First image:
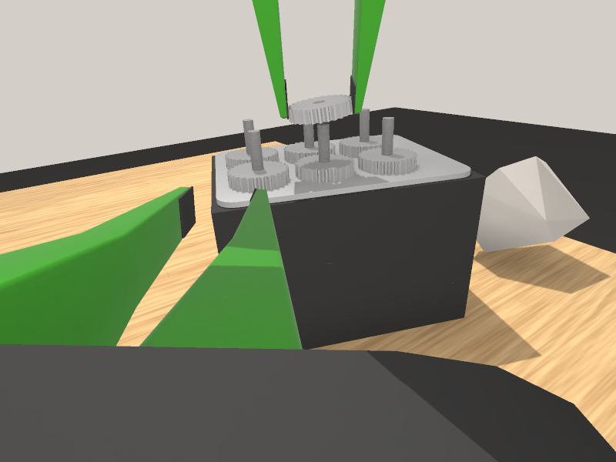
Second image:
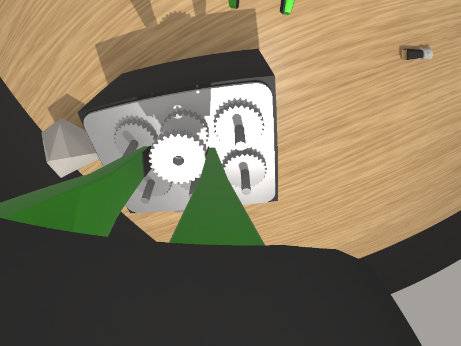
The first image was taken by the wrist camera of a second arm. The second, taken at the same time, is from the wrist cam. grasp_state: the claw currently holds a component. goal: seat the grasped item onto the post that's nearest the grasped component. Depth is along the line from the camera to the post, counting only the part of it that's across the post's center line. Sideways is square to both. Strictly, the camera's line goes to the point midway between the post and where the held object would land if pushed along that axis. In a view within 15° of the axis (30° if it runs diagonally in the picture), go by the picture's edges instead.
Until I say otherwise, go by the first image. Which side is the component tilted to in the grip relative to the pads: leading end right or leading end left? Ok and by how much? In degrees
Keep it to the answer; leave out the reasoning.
6° right
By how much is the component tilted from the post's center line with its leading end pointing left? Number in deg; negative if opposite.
-6
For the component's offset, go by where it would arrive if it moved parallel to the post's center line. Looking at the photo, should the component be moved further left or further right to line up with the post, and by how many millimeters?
Further right, 1.2 mm
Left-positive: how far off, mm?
1.2 mm
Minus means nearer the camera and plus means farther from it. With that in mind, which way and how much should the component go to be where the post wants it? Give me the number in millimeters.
+3.9 mm
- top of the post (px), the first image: (323, 124)
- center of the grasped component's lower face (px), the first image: (320, 115)
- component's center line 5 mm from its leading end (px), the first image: (319, 107)
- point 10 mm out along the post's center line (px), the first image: (322, 107)
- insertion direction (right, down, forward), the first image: [0.05, 0.90, 0.43]
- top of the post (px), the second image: (178, 153)
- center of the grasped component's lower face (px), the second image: (179, 153)
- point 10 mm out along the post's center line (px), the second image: (176, 162)
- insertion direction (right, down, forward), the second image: [-0.01, -0.64, 0.76]
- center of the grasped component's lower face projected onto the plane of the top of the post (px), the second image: (180, 149)
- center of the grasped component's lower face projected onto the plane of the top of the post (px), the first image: (321, 125)
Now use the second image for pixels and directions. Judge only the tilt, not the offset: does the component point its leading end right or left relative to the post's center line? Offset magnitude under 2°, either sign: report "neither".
left
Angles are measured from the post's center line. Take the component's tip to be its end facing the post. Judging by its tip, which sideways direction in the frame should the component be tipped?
Right
